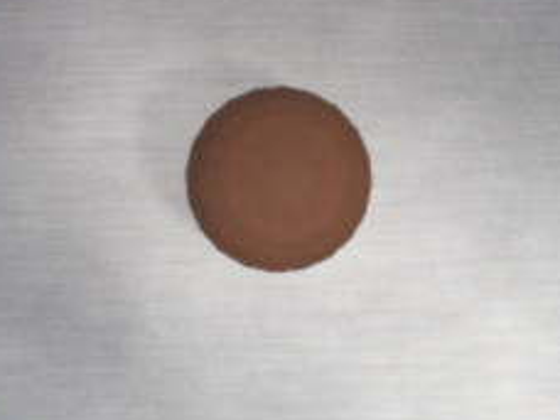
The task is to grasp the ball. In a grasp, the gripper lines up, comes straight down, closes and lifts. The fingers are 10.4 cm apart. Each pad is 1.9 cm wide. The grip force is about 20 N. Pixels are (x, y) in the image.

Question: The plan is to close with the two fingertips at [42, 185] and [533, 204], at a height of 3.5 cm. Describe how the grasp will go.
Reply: It slips out of the fingers as they lift.
